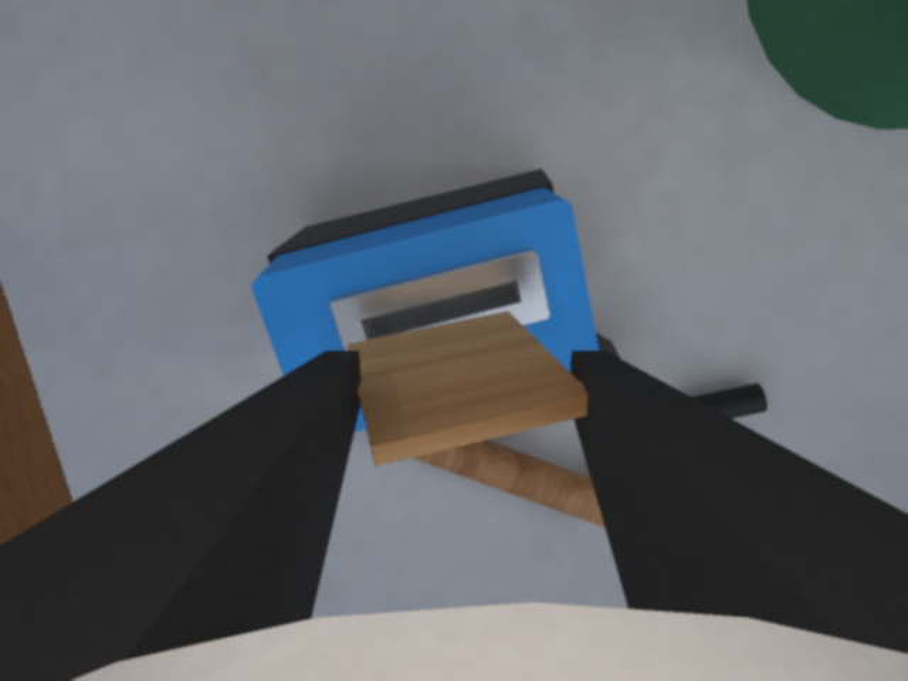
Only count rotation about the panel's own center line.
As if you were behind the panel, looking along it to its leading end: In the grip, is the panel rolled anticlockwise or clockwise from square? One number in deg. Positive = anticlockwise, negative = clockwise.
+8
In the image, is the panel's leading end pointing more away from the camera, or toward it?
away
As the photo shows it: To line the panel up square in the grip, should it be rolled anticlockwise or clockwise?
clockwise
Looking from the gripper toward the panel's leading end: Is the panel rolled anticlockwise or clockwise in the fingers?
anticlockwise
